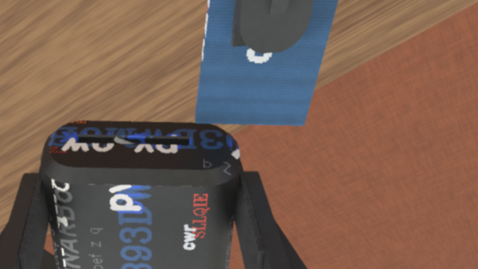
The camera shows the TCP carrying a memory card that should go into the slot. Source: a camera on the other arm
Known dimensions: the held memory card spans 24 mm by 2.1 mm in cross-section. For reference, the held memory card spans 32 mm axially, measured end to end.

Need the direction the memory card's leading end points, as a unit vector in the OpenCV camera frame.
[-0.06, 0.68, 0.73]
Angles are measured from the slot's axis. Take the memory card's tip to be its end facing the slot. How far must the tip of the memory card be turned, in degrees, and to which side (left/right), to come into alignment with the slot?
3 degrees, right
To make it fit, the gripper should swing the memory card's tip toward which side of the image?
Right
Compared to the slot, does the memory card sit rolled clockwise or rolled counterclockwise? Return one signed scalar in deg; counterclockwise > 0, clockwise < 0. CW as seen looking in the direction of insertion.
3
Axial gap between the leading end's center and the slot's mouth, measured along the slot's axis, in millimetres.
2 mm
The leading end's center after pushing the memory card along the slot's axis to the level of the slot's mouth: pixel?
[248, 130]
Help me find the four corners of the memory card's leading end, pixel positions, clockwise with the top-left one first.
[194, 118], [302, 120], [304, 126], [195, 124]
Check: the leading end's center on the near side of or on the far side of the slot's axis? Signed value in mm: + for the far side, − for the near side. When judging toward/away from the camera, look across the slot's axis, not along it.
5
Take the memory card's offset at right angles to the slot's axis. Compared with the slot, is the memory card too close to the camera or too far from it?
Too far
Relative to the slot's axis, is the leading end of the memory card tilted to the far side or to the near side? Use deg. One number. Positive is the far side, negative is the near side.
4
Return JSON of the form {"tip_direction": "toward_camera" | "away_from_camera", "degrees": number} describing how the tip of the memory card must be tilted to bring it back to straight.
{"tip_direction": "toward_camera", "degrees": 4}
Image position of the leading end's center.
[249, 122]
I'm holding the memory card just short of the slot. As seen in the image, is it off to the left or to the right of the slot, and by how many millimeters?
To the right, 25 mm
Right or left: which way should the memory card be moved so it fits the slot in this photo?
left
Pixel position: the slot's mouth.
[133, 139]
